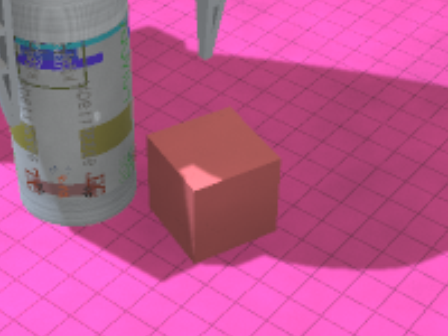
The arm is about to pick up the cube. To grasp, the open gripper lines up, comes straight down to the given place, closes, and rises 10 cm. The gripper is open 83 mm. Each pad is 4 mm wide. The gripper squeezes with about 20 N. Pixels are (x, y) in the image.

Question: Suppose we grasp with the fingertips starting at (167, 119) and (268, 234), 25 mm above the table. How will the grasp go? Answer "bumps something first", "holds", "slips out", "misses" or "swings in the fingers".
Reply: holds
